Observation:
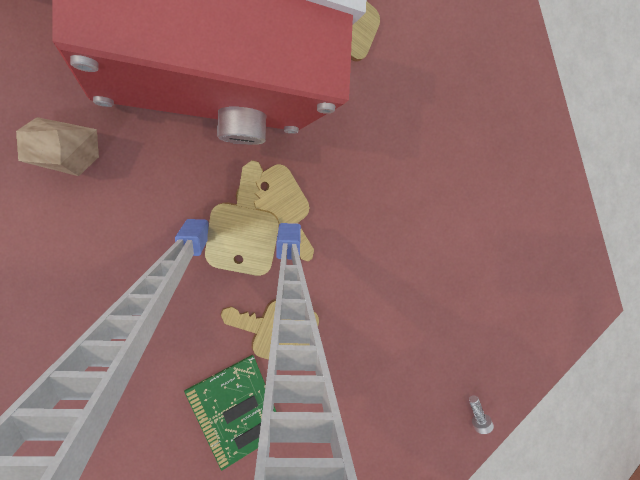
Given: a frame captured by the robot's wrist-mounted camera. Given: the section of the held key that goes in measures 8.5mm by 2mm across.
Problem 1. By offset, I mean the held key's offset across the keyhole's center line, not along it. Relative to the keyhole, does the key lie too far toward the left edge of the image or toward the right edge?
It lies too far toward the right edge.
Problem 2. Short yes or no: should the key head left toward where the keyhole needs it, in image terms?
Yes
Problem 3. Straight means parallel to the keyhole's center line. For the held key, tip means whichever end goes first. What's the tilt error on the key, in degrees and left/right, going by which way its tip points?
7° right
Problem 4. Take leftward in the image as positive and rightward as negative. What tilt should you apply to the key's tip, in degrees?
7°
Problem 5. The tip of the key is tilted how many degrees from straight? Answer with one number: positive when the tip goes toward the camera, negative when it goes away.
+14°
